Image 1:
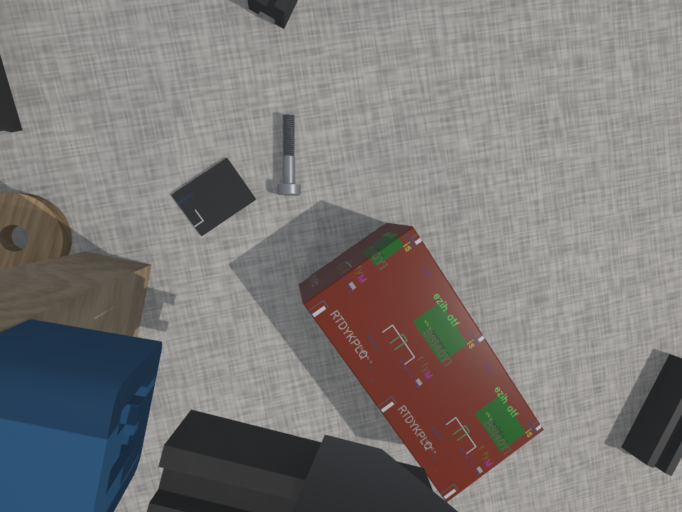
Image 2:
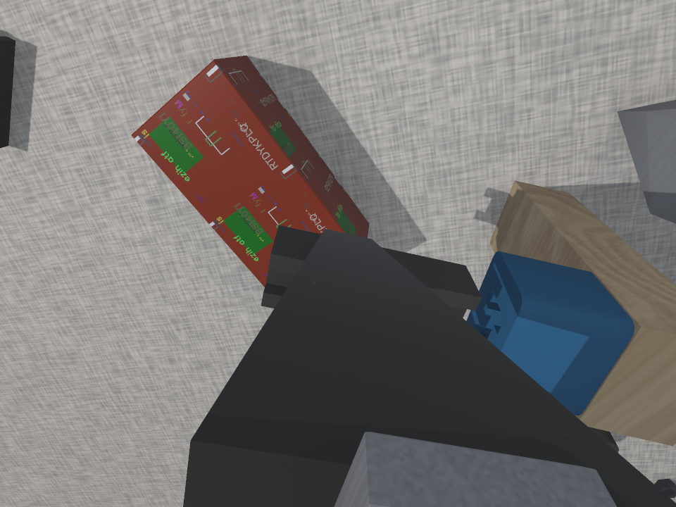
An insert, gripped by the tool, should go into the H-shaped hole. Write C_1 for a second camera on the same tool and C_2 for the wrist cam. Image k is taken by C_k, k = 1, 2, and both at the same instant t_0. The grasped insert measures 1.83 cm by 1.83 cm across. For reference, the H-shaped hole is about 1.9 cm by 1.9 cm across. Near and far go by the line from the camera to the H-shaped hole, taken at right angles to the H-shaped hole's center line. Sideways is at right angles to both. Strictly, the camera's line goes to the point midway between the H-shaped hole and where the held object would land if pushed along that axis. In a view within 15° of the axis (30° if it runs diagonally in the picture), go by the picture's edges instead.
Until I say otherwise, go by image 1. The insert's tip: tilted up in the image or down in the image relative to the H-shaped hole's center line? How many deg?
6° up

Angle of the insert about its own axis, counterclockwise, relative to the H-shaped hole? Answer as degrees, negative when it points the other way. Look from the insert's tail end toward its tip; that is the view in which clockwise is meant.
-1

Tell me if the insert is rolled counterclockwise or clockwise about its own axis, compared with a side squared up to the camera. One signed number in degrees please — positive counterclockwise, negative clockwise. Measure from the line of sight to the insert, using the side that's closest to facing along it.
+32

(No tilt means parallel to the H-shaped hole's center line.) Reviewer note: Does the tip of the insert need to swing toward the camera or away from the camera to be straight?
The tip needs to swing 4° toward the camera.

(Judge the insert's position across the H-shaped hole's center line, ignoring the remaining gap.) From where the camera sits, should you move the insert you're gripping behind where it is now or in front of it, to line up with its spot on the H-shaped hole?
In front

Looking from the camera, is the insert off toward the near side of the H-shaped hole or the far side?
Far side

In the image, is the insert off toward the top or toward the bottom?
Bottom
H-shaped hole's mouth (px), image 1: [129, 430]
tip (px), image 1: [169, 462]
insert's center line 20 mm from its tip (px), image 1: [251, 482]
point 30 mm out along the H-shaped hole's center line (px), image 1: [257, 447]
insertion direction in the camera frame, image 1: [-0.97, -0.21, -0.16]
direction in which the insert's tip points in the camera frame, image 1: [-0.96, -0.26, -0.04]
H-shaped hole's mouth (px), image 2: [486, 325]
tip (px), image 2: [462, 303]
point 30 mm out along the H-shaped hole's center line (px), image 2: [397, 305]
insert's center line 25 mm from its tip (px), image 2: [388, 288]
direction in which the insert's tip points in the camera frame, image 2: [0.97, 0.21, 0.12]
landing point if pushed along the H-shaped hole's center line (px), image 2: [493, 310]
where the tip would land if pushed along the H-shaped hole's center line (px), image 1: [123, 456]
